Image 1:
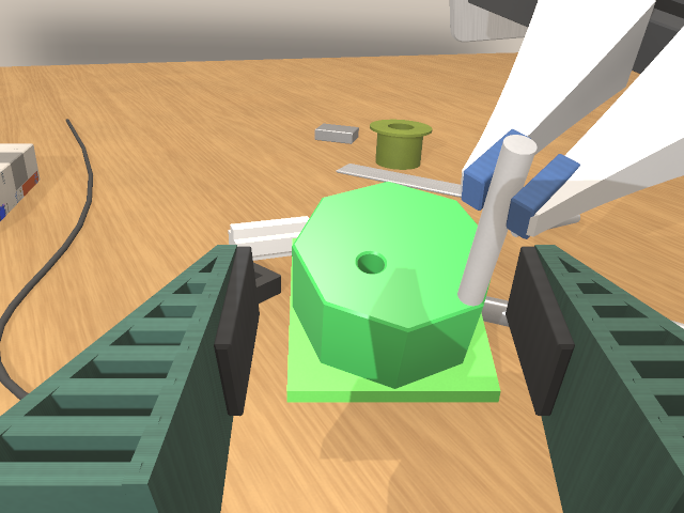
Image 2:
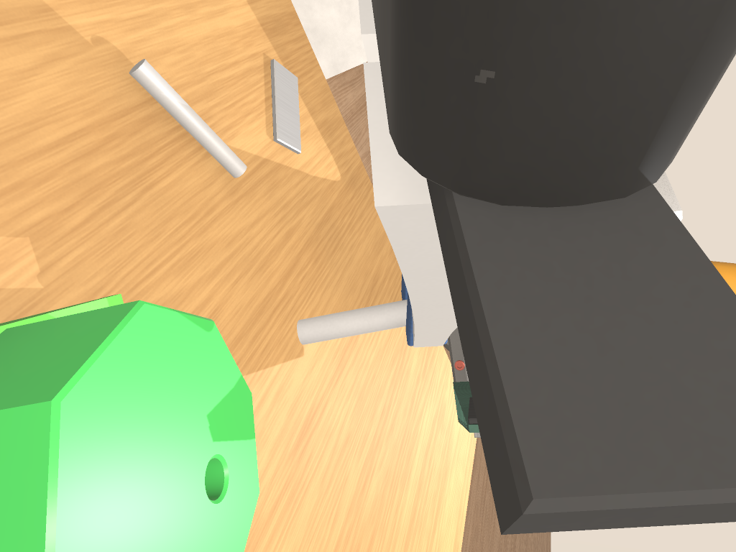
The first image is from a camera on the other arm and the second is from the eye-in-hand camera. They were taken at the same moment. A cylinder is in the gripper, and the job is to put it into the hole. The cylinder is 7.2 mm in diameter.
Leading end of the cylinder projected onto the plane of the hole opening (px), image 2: (242, 343)
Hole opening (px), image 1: (371, 262)
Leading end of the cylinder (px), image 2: (301, 332)
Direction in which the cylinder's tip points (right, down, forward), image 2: [-0.97, 0.19, 0.14]
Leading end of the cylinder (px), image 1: (470, 295)
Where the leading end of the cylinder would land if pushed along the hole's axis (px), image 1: (457, 335)
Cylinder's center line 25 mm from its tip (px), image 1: (491, 230)
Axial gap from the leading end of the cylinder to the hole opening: 18 mm
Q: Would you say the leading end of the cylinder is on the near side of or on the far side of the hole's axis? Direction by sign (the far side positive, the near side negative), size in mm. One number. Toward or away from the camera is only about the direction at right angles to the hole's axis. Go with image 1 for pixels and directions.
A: -22
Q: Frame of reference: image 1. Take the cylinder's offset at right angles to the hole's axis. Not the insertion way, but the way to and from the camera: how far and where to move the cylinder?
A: 22 mm farther from the camera
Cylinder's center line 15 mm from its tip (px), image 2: (351, 323)
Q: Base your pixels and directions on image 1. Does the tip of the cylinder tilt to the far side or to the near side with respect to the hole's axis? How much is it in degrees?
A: 0 deg
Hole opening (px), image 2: (217, 478)
